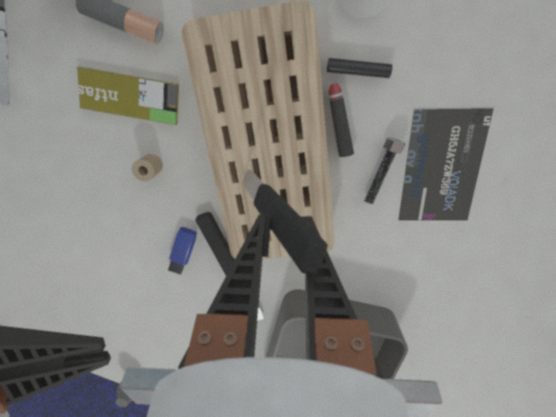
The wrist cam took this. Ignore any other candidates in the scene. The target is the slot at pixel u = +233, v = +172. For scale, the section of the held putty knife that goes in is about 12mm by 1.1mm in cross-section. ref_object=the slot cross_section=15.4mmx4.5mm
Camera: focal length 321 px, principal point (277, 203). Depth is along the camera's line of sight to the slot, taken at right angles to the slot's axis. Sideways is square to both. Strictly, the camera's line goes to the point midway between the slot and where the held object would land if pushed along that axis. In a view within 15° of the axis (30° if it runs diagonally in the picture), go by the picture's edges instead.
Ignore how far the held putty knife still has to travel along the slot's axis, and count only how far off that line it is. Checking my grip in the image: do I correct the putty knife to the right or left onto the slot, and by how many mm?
Left, 7.9 mm
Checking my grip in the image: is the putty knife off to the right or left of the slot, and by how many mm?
Right, 7.9 mm
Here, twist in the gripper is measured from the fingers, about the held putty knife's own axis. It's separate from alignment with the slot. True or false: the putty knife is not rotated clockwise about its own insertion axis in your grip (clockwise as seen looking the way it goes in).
False
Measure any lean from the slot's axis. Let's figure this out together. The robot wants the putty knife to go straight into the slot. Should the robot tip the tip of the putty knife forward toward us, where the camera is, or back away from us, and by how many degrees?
Forward toward us, 11.2 degrees.
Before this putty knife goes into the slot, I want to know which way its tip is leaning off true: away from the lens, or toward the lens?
Away from the lens
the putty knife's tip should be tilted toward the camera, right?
yes
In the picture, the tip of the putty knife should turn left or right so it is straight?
right
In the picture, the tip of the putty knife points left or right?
left
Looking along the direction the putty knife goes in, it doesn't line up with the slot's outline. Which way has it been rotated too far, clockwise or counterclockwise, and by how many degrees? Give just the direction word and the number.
clockwise 28.9
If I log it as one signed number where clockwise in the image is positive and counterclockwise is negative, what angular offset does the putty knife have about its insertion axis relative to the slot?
28.9°
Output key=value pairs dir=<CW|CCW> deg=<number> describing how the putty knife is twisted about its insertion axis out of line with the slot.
dir=CW deg=28.9
